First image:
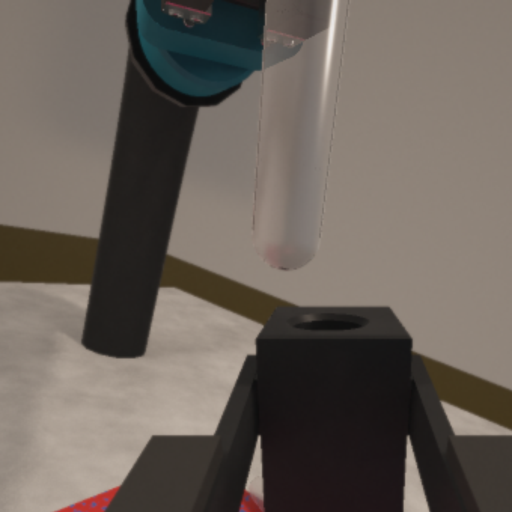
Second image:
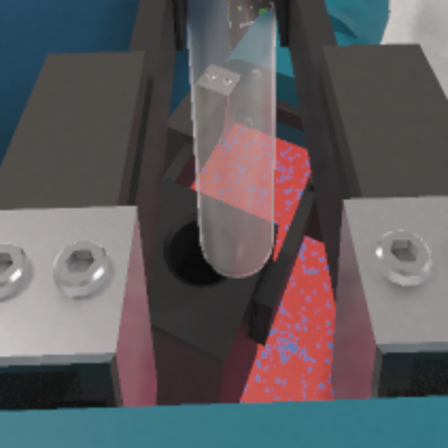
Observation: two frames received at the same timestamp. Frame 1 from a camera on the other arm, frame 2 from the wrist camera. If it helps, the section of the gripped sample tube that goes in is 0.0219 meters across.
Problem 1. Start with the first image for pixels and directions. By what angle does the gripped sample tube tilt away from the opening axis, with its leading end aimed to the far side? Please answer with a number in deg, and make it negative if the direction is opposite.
6.7
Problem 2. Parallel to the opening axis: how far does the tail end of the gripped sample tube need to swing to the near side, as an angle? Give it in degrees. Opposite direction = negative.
-6.7
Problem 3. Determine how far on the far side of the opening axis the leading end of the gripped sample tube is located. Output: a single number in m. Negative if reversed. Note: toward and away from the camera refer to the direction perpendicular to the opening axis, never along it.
0.0090
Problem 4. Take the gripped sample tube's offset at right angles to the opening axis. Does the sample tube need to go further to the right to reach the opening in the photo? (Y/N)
Y
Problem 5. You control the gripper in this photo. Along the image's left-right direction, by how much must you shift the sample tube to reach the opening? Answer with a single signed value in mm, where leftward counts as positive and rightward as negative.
-14.1 mm
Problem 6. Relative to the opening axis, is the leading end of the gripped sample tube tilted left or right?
left
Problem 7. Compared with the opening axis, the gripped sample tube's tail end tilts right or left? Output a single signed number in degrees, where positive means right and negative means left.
7.3
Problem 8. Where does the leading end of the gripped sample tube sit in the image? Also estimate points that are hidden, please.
x=283, y=269
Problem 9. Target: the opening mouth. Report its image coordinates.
x=327, y=321
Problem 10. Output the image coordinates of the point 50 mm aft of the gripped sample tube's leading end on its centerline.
x=299, y=94
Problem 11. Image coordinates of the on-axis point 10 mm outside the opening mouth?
x=327, y=290
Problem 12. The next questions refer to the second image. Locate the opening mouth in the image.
x=203, y=247
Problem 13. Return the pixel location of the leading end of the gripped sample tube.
x=237, y=261
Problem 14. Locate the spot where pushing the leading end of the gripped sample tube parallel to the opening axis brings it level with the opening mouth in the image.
x=234, y=288
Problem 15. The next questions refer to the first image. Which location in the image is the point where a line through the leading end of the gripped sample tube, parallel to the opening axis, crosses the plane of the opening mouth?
x=284, y=316
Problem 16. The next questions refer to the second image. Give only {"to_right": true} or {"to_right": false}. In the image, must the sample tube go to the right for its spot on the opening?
{"to_right": false}
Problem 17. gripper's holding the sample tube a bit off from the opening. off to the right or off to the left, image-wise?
to the right
